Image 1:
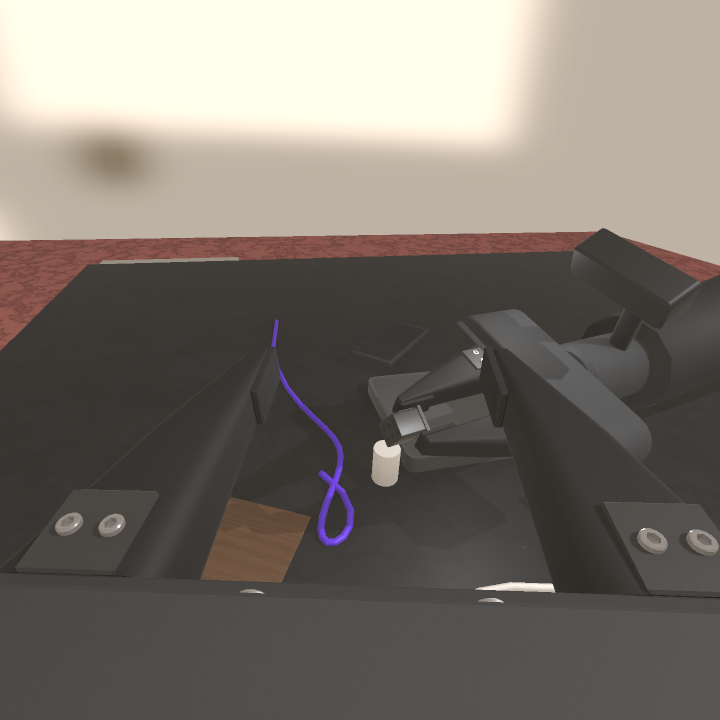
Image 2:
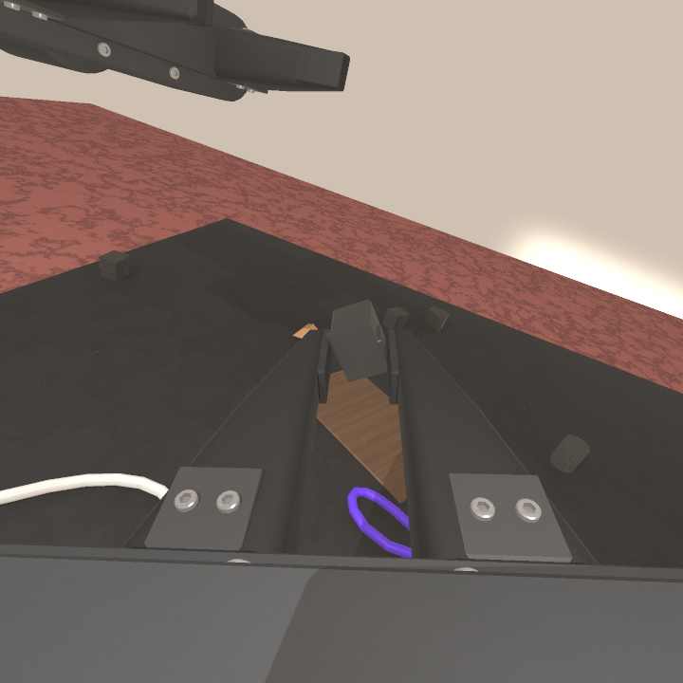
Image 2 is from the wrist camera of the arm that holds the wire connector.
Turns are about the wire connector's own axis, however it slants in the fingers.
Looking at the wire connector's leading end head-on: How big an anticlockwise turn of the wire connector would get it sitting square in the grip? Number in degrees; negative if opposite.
20
